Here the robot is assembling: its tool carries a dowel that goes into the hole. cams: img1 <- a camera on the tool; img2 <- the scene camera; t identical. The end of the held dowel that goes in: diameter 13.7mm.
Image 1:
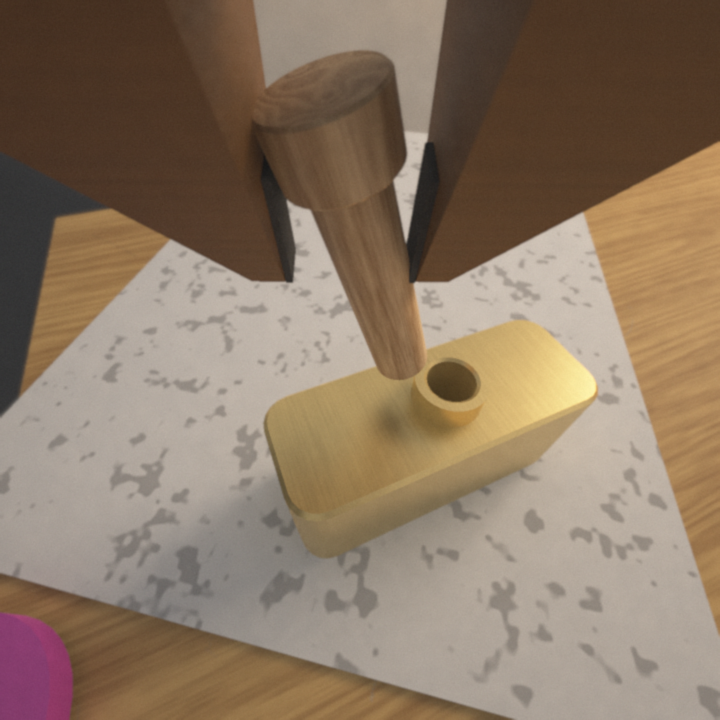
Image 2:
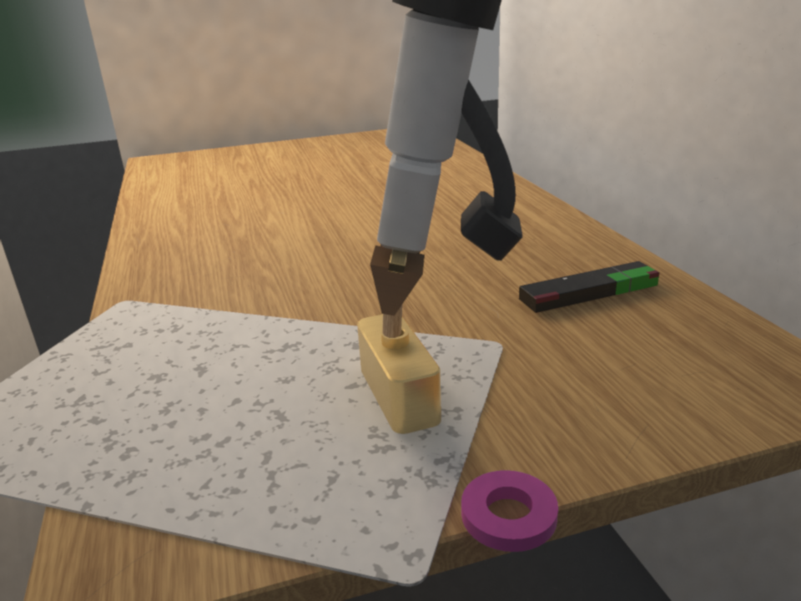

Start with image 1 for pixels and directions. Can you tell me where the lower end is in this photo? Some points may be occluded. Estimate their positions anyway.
(401, 359)
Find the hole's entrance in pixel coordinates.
(452, 379)
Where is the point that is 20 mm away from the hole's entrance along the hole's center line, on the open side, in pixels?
(470, 329)
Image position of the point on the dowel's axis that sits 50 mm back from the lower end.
(348, 186)
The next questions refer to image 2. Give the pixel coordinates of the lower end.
(391, 332)
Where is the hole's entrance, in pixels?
(394, 332)
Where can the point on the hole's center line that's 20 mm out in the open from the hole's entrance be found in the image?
(393, 308)
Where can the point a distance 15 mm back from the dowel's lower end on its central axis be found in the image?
(392, 317)
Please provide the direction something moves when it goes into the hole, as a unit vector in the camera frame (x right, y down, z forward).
[0.04, 0.89, 0.46]
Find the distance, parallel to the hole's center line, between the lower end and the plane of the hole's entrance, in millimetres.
8 mm
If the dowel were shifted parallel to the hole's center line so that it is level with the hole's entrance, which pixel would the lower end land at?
(392, 342)
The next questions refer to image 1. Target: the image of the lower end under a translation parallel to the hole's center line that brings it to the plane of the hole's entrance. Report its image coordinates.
(398, 377)
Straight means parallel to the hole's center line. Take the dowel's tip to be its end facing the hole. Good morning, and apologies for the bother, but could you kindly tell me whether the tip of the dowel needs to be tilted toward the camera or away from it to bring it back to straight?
Toward
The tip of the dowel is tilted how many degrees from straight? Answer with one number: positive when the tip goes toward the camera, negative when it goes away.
-11°
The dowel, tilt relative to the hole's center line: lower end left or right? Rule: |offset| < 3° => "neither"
right
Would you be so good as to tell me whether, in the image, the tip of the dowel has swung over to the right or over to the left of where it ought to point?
It has swung 13° over to the right.
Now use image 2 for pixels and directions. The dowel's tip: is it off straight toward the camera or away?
Away, by 16°.
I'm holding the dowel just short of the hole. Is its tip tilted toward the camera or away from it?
Away from the camera.
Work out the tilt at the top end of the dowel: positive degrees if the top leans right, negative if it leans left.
+4°
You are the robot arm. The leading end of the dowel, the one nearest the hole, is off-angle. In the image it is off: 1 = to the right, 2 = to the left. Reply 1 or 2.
2
